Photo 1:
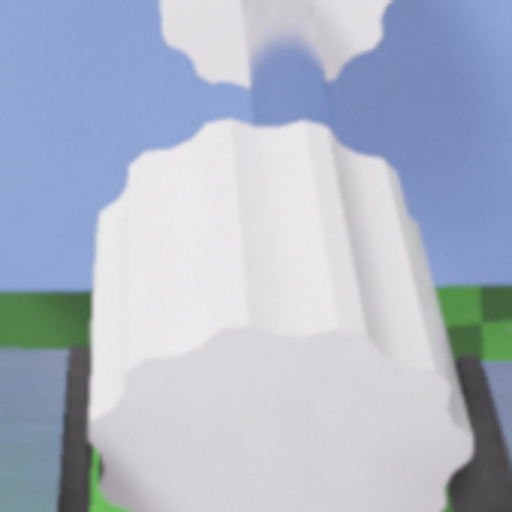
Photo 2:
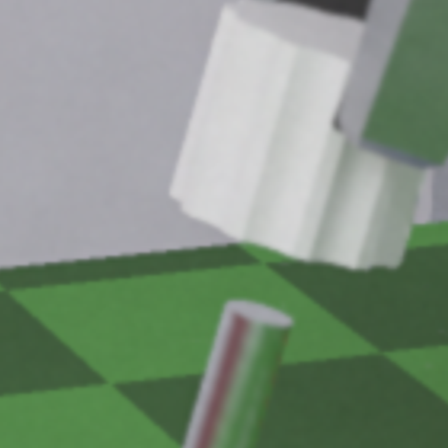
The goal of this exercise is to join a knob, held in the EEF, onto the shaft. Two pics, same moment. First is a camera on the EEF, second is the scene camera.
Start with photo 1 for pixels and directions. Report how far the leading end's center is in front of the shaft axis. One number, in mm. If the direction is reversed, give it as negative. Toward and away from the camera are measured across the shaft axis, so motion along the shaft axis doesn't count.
2
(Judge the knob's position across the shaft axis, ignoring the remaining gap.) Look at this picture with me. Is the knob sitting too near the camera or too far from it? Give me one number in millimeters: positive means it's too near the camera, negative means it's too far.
+2 mm
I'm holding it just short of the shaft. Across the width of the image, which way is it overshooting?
To the left.
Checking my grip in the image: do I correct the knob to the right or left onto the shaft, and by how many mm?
Right, 4 mm
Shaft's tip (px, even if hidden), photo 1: (301, 173)
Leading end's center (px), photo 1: (254, 242)
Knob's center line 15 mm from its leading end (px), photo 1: (273, 439)
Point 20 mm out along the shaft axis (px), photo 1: (337, 406)
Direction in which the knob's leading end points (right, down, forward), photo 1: [0.09, -0.59, 0.80]
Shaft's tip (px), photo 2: (259, 313)
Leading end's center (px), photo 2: (285, 226)
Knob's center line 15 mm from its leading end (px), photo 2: (337, 49)
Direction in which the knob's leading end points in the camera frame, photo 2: [-0.25, 0.94, 0.22]
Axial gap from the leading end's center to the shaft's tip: 9 mm
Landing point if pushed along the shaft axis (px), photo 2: (256, 324)
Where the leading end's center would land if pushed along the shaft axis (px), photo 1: (245, 156)
